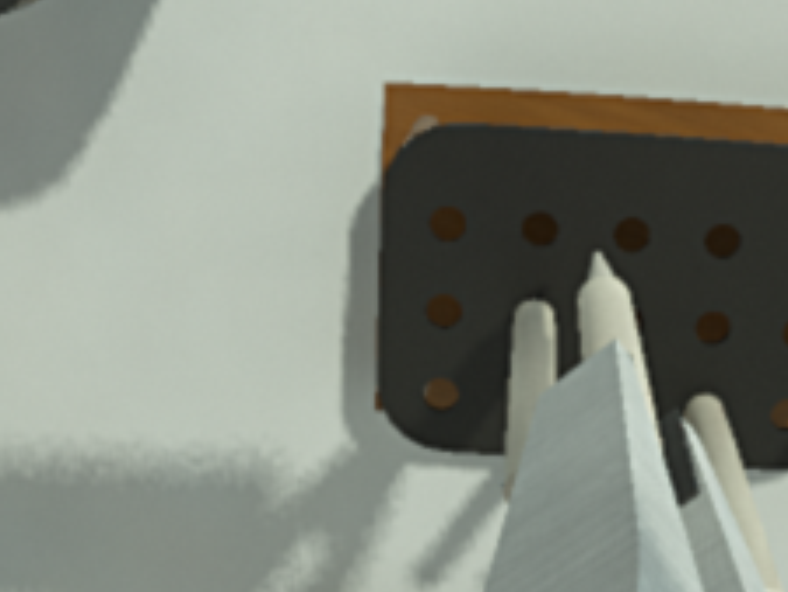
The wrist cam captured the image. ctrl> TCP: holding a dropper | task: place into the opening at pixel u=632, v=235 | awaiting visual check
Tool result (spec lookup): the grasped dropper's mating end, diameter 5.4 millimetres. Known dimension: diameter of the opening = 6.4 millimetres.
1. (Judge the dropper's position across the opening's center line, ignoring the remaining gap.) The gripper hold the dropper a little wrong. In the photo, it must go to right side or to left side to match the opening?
Right side
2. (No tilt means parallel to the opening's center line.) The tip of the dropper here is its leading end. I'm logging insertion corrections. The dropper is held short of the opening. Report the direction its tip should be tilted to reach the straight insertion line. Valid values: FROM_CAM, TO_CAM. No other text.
TO_CAM
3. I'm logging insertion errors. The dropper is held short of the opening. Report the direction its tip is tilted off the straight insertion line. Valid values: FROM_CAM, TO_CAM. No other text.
FROM_CAM
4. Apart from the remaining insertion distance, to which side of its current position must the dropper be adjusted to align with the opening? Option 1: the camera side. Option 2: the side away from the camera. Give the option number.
2
